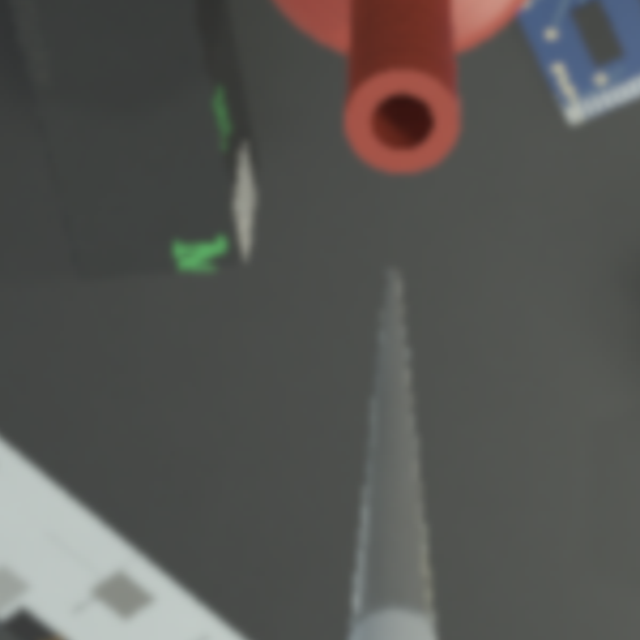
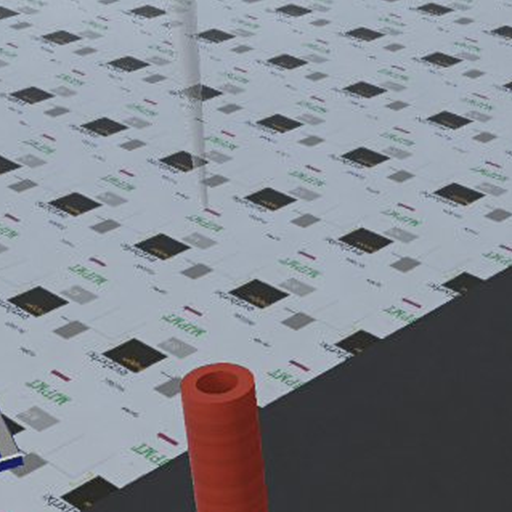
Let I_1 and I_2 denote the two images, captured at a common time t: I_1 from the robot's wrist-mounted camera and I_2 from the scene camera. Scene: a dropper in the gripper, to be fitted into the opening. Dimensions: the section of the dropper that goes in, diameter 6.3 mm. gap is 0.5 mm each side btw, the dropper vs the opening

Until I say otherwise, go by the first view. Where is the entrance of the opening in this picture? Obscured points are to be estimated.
(402, 122)
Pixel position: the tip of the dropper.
(392, 273)
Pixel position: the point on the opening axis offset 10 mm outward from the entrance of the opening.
(402, 165)
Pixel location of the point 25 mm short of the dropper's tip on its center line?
(392, 424)
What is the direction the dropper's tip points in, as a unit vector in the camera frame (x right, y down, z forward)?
[0.00, -0.57, 0.82]
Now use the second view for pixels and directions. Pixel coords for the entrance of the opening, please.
(217, 382)
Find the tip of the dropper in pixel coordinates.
(204, 205)
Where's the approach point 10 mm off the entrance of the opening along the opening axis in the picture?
(211, 334)
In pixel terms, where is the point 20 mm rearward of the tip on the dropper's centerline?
(190, 91)
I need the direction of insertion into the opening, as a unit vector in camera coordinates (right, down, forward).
[-0.04, 0.85, 0.52]
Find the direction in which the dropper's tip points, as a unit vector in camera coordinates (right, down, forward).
[-0.04, 0.85, 0.52]
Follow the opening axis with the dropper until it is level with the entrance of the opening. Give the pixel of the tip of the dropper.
(224, 378)
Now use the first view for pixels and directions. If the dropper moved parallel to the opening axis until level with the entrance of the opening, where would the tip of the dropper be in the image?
(392, 112)
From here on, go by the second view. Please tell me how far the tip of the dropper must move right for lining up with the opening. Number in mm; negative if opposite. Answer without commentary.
-1.3
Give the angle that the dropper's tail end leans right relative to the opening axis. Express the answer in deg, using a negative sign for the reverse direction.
0
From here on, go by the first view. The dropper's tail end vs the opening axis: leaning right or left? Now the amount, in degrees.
0°
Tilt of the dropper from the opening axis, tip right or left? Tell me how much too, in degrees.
0°
